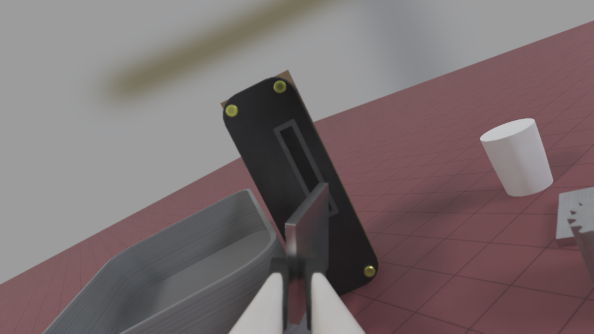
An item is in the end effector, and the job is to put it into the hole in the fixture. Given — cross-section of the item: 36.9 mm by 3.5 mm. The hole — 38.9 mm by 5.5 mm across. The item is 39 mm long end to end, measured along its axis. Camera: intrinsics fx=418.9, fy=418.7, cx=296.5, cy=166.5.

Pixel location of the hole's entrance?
[306, 171]
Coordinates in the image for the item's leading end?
[324, 225]
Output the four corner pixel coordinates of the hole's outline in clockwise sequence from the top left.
[279, 131], [291, 125], [333, 210], [320, 216]
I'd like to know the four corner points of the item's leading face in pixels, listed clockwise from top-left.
[319, 182], [328, 182], [328, 266], [320, 264]
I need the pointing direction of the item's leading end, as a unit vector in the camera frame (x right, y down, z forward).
[0.33, -0.30, 0.90]
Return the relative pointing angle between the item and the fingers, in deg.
20.7
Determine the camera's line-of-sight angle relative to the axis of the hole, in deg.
9.9
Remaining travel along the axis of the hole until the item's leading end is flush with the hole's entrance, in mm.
Hard to tell from nearly end-on: roughly 0 to 14 mm. A look from the side would settle it.
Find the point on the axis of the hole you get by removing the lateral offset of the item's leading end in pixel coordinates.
[306, 173]
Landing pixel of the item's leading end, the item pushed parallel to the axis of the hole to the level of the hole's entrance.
[323, 222]
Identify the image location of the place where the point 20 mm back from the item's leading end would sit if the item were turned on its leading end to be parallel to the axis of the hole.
[327, 242]
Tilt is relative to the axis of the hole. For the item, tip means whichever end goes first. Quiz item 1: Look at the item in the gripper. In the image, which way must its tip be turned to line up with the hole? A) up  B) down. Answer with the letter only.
B
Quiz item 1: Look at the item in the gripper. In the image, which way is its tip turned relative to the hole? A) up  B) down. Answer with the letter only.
A
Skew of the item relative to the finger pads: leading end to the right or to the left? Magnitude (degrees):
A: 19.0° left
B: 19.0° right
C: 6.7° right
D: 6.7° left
B
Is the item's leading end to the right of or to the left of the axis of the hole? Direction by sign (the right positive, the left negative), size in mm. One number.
+7.2
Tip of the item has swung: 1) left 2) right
2
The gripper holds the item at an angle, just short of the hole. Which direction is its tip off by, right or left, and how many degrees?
Right, 18.7 degrees
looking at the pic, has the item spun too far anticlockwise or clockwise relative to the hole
clockwise
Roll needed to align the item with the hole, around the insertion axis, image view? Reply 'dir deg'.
ccw 25.9
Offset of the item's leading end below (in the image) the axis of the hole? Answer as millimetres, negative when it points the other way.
+21.3
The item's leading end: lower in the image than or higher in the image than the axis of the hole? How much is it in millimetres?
21.3 mm lower
